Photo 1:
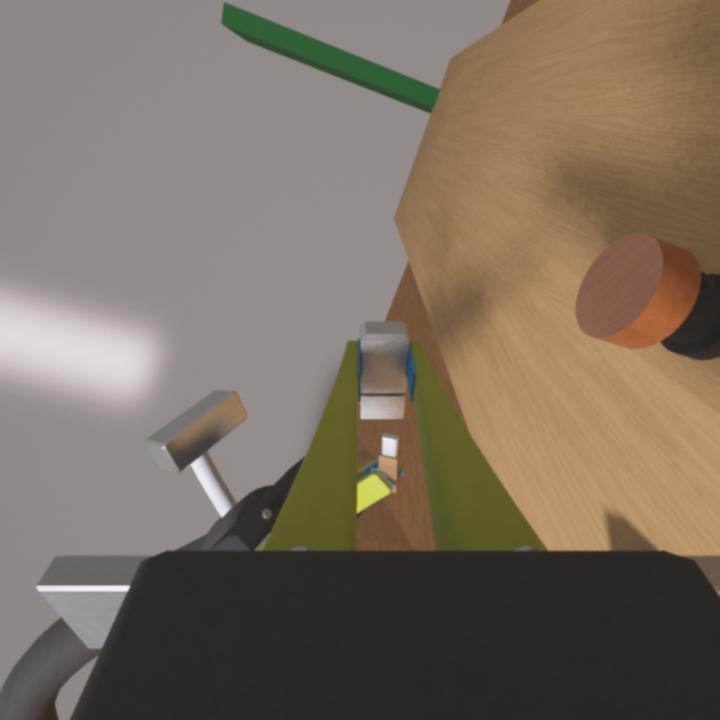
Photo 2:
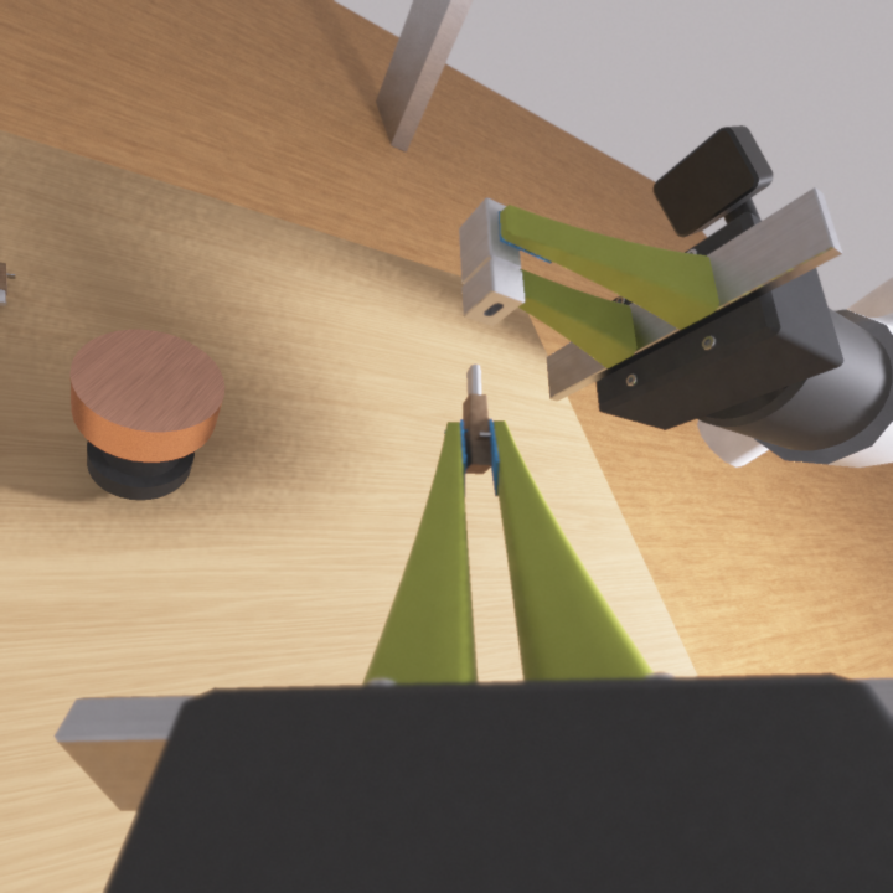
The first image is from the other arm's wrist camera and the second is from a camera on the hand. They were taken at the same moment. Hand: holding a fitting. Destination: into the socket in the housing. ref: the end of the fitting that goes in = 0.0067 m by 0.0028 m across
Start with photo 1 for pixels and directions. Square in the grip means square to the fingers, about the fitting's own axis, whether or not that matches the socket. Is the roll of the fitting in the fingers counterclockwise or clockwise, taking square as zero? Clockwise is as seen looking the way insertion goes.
Clockwise
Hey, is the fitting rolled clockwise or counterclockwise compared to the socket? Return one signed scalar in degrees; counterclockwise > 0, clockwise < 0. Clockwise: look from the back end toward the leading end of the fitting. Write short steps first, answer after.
Across its leading end, its midline runs from [382, 434] to [398, 438]
Matched to the socket, that would run from [382, 436] to [398, 436]
So it's rolled about 18° counterclockwise
=> 18
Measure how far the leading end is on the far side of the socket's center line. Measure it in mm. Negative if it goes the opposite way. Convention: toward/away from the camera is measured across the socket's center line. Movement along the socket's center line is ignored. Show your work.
Photo 1: leading end at [390, 436], socket at [381, 409]
Photo 2: leading end at [473, 369], socket at [493, 309]
Let g be the gap along the axis, d the offset away from photo 1's camera, and s the offset to the right in photo 1
s ≈ 4.0 mm
In photo 1 it looks 11.1 mm out along the axis: 0.77 g - 0.64 d + 0.01 s = 11.1
In photo 2 it looks -7.1 mm across the axis (right is positive): -0.83 d - 0.56 s = -7.1
Solving: g = 19.2 mm, d = 5.9 mm
=> 5.9
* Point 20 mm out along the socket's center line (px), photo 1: [380, 447]
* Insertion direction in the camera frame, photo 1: [0.00, -0.84, -0.54]
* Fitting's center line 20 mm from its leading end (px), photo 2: [476, 434]
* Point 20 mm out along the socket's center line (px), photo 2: [497, 369]
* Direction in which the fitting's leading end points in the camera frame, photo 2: [-0.02, -0.95, 0.31]
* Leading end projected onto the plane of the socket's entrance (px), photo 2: [469, 312]
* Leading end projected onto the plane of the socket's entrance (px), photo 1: [392, 399]
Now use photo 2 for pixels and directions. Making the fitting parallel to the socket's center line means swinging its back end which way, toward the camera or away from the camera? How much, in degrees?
0 degrees
